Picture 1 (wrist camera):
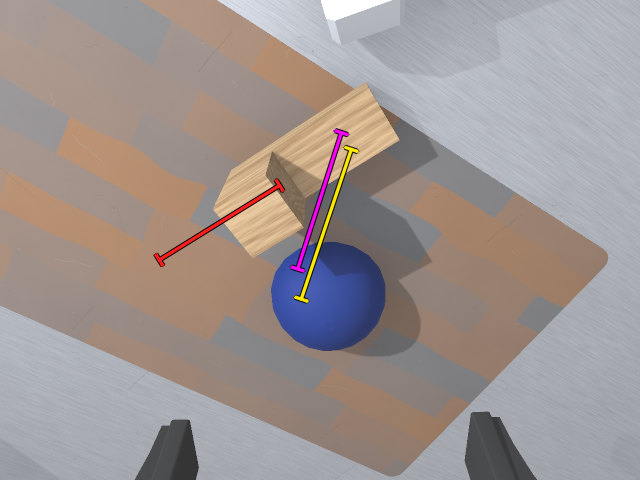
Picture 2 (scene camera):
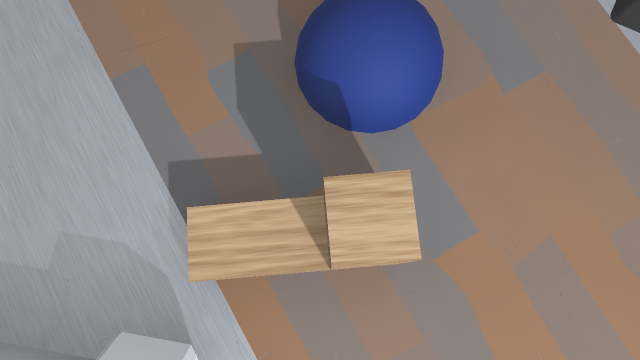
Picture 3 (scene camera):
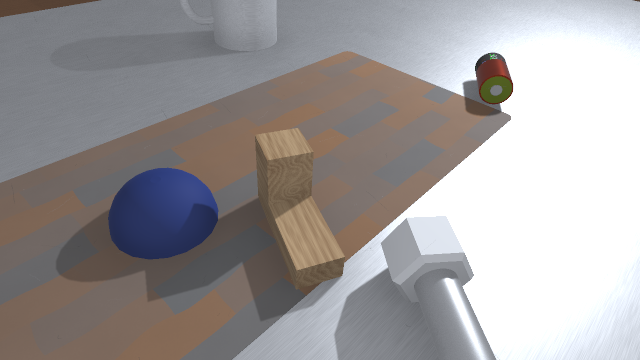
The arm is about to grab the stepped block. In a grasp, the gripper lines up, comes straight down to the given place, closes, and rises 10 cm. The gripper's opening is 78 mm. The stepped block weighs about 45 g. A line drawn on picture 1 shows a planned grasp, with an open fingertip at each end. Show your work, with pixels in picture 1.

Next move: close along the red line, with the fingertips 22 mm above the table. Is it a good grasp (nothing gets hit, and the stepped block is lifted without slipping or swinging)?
Open fingertips: (159, 259) and (279, 185)
Way in: a finger hits the stepped block at (288, 225).
Answer: No.
